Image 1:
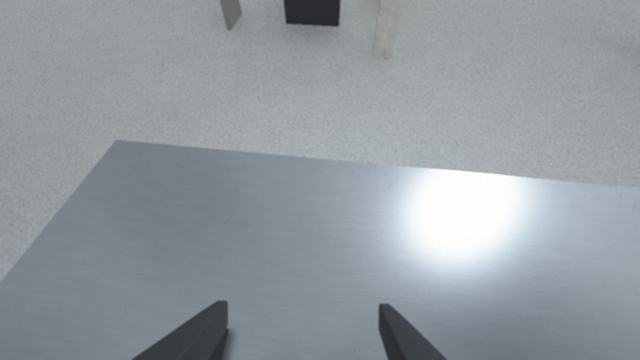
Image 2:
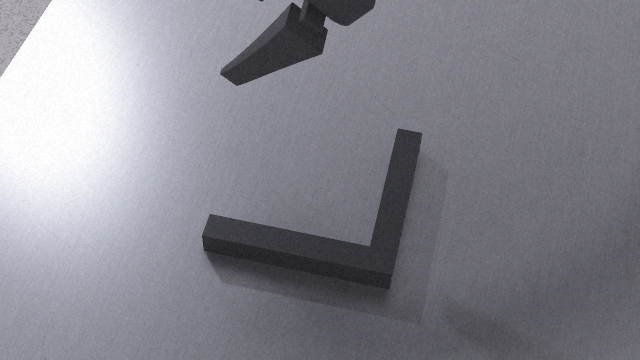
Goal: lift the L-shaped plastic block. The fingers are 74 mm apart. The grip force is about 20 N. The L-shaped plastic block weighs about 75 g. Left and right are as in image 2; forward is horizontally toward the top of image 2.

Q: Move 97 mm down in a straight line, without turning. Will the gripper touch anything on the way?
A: No
